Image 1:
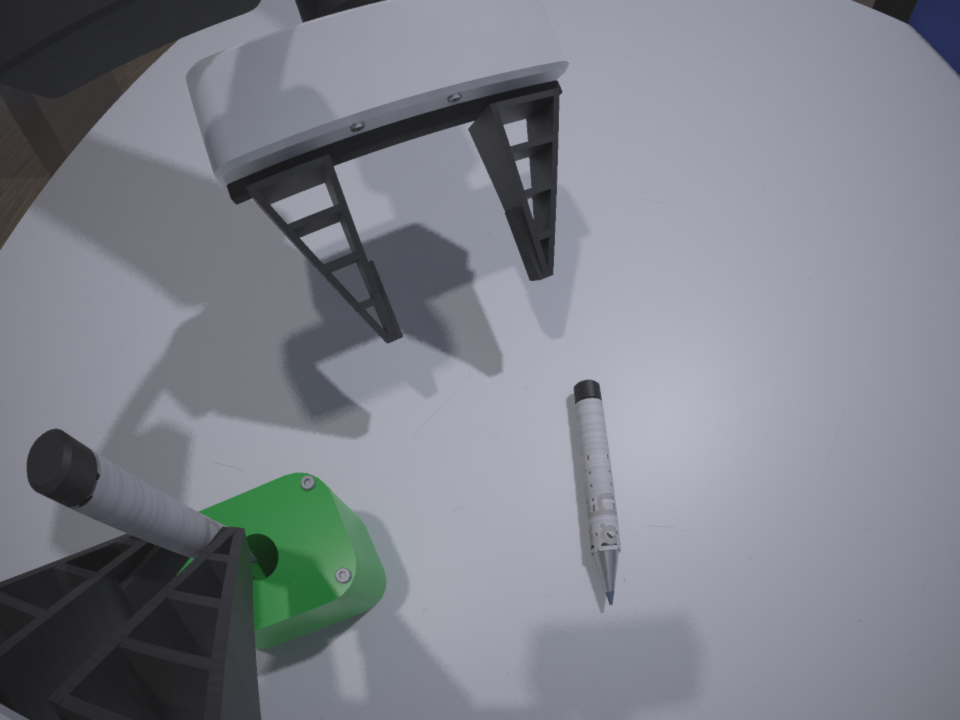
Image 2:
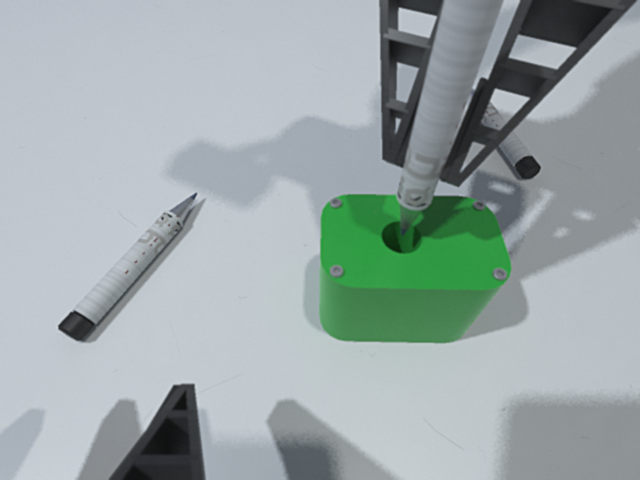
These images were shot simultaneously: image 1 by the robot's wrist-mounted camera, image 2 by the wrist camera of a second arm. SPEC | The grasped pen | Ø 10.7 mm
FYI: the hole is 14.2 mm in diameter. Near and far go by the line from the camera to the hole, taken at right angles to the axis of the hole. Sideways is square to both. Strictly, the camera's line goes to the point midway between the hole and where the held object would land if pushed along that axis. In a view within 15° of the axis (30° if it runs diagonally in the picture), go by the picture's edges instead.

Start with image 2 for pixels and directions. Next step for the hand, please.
It's lined up and straight, so push it straight in.
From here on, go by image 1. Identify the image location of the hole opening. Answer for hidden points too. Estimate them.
(256, 557)
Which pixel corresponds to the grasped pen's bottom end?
(256, 560)
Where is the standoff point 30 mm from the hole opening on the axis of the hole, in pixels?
(207, 535)
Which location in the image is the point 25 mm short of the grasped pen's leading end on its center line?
(216, 544)
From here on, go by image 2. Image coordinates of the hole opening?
(401, 237)
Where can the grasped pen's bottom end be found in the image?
(402, 234)
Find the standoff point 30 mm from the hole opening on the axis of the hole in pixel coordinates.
(420, 174)
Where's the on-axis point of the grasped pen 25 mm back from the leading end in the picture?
(418, 183)
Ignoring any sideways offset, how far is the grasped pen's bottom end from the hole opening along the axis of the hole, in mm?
0 mm
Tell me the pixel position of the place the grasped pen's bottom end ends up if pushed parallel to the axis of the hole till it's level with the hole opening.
(402, 234)
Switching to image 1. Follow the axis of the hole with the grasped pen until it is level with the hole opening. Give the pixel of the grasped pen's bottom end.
(256, 560)
